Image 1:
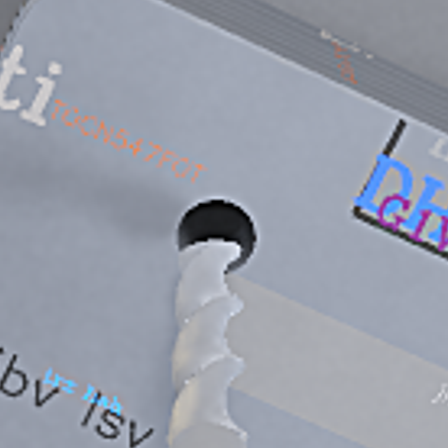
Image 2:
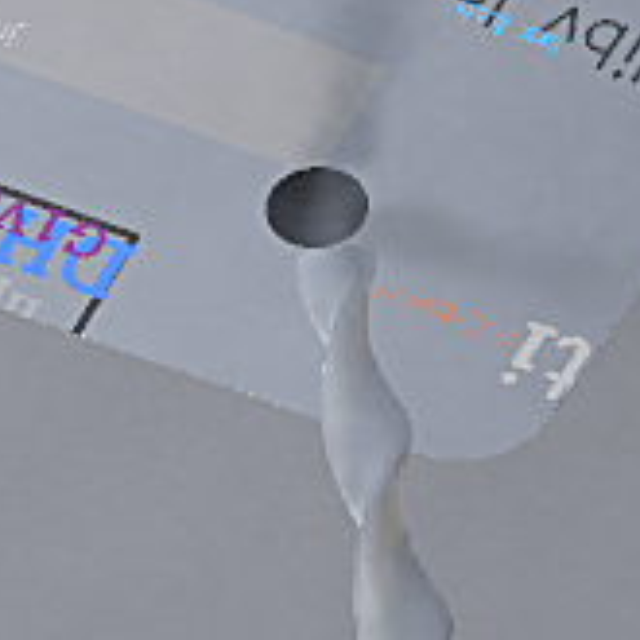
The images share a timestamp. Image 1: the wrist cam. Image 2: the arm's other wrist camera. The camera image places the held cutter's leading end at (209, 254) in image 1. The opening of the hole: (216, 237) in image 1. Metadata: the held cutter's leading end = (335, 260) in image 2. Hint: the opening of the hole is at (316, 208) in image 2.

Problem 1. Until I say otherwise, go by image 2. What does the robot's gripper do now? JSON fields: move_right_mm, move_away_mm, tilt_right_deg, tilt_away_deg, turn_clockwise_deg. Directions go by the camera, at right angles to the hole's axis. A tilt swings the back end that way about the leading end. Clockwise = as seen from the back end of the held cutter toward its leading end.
{"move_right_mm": -0.4, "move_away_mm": -0.1, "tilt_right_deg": 0, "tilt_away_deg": 0, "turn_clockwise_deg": 0}
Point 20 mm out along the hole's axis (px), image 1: (216, 349)
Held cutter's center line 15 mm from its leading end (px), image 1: (208, 339)
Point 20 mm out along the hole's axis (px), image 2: (383, 563)
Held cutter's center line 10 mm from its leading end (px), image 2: (368, 432)
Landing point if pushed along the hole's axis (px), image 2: (325, 207)
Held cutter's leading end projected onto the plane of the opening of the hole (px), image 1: (209, 237)
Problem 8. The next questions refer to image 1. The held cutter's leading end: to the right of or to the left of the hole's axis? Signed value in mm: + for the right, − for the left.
-0.4
